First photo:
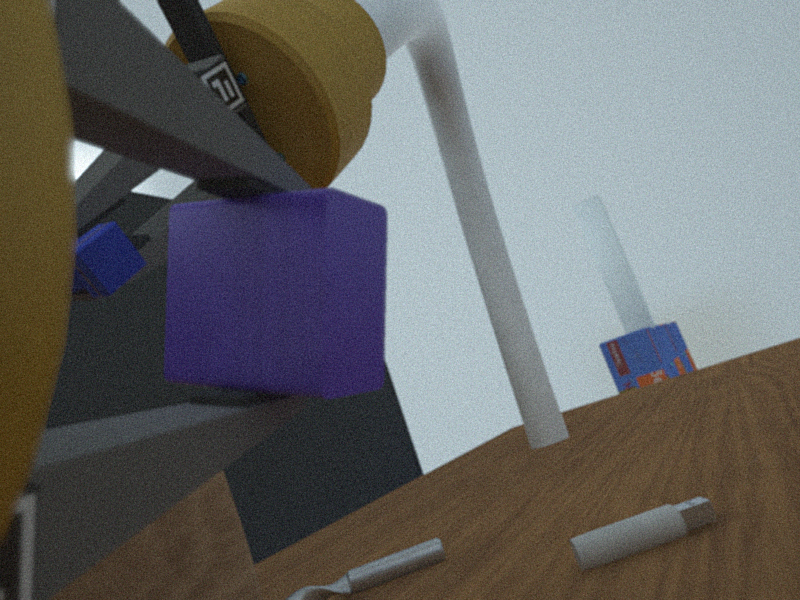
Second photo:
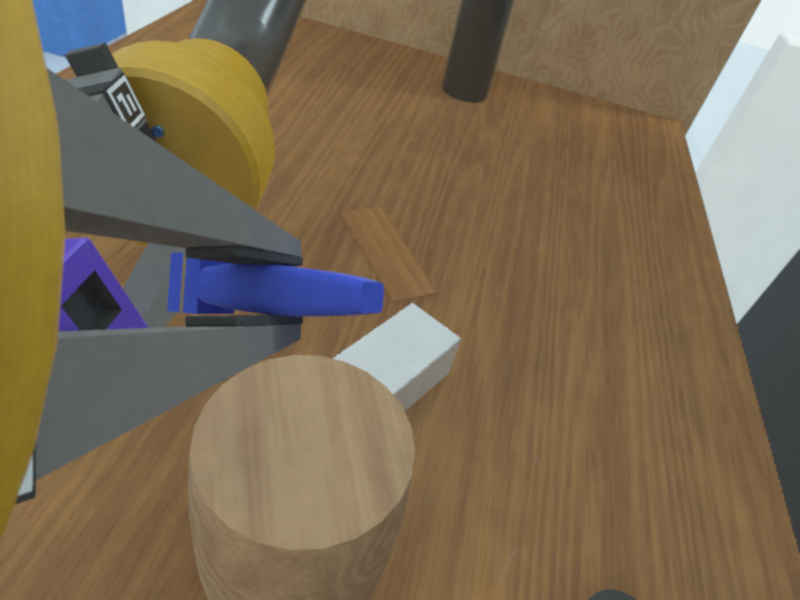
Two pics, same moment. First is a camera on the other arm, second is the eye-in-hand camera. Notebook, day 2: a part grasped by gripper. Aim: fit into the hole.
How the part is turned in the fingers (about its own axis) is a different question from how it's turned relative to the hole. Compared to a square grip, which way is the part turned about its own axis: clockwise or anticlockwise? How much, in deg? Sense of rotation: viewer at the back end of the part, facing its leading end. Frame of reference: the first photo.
0°
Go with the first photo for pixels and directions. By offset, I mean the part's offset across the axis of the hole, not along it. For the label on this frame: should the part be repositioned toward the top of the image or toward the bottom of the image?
Bottom
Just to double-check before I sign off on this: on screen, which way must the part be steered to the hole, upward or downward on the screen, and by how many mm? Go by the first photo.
Downward, 5 mm
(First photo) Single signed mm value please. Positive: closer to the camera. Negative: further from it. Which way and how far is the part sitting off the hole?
3
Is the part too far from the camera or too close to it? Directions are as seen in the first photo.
Too close to the camera, by 3 mm.
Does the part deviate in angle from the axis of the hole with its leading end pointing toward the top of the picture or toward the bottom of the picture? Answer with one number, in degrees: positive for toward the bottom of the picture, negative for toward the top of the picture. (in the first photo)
-2
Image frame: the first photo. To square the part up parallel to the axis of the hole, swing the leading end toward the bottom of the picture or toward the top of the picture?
Down
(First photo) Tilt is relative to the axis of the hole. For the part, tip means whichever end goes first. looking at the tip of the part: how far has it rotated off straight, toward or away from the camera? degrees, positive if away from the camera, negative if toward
-6°
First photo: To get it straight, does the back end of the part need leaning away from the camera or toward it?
Toward the camera
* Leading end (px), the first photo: (113, 258)
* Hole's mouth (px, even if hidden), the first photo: (206, 274)
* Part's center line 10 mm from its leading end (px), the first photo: (94, 260)
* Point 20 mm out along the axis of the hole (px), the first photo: (153, 276)
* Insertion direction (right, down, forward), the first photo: [0.88, 0.00, -0.47]
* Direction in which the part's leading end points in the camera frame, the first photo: [0.82, -0.03, -0.57]
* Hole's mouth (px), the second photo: (93, 308)
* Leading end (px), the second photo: (188, 282)
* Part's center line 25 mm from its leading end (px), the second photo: (269, 289)
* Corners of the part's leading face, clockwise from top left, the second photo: (171, 253), (208, 258), (204, 309), (167, 309)
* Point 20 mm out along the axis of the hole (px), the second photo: (153, 306)
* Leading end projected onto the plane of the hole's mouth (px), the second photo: (92, 286)
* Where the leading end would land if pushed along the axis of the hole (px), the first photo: (195, 254)
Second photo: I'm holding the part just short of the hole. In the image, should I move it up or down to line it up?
down
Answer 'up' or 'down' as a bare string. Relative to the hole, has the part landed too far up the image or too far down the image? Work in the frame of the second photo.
up
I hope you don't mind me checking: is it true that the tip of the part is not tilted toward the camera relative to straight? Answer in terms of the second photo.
Yes
